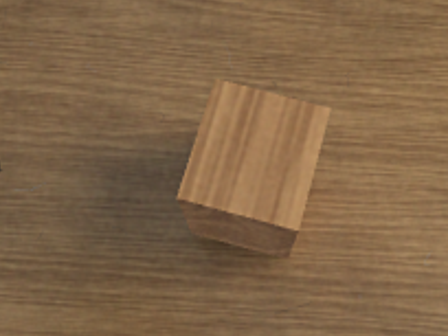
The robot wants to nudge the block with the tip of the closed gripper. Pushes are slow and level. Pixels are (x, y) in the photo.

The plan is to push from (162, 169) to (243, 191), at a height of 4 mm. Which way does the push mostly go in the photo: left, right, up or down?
right

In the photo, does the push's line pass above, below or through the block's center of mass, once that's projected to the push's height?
Through it

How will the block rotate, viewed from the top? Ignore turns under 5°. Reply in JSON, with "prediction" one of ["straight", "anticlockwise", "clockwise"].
{"prediction": "straight"}
